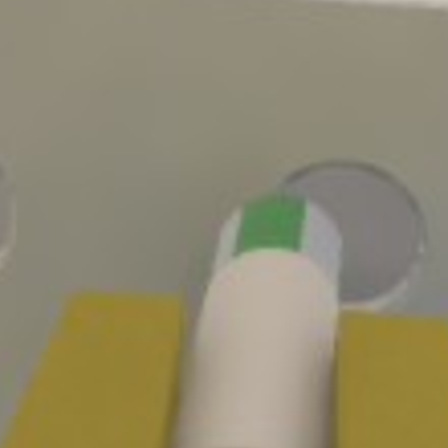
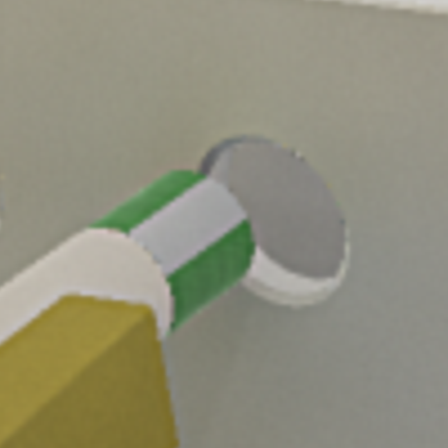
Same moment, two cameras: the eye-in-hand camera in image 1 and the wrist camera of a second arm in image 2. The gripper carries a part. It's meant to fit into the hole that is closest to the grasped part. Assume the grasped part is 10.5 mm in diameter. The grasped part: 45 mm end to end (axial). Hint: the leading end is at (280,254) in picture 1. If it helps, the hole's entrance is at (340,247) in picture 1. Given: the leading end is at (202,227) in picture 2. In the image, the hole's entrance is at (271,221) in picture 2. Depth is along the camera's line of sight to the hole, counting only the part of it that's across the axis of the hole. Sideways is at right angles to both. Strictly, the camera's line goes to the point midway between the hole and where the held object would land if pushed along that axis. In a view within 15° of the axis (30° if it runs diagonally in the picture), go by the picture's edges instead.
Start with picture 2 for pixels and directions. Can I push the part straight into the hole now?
Not yet. Tilt the part's rear end 2° away from the camera, pivoting on its leading end. Shift the part 2.7 mm down in the image and 4.0 mm towards the camera. Then slide it straight in.
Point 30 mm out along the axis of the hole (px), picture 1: (308,407)
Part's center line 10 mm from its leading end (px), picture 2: (130,279)
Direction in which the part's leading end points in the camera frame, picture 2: [0.41, -0.47, 0.78]
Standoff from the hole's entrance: 2.8 mm
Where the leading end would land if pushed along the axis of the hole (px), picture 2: (222,213)
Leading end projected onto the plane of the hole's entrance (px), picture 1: (284,241)
